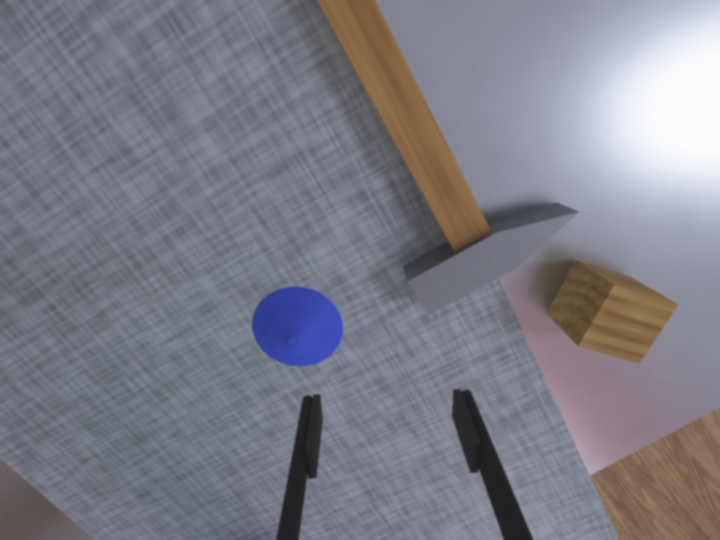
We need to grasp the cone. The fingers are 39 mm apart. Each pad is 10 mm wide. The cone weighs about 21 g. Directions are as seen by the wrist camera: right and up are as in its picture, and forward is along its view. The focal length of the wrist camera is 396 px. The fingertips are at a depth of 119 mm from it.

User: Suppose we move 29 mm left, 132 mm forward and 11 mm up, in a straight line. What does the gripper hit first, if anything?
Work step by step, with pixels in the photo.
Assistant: Path of the gripper's tip: [386, 404] to [326, 316]
Height above the table: 151 mm to 24 mm
Nothing is in the way.
Answer: Nothing
